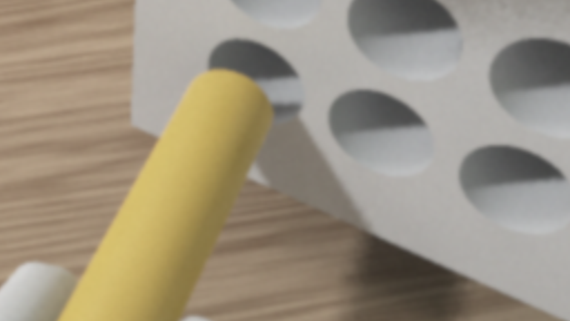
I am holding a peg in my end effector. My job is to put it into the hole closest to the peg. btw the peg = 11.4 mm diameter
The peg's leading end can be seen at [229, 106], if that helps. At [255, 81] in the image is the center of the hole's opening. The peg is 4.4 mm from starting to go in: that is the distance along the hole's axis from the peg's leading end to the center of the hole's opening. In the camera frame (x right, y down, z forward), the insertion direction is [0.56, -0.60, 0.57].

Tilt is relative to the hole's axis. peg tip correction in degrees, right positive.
7
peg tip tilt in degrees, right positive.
-7
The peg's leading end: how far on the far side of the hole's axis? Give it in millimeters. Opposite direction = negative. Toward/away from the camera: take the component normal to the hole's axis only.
1.8
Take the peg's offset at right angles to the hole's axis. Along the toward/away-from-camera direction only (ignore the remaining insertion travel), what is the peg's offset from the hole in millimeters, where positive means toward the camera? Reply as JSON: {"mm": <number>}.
{"mm": -1.8}
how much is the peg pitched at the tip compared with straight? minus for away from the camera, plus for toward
-8°
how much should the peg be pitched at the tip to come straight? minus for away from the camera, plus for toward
+8°
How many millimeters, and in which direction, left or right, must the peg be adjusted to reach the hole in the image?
0.7 mm, right
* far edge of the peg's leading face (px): [210, 132]
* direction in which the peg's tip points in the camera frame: [0.42, -0.58, 0.69]
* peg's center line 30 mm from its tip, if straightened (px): [106, 268]
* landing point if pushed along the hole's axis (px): [245, 85]
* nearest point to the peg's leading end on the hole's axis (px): [239, 102]
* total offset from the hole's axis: 2.0 mm
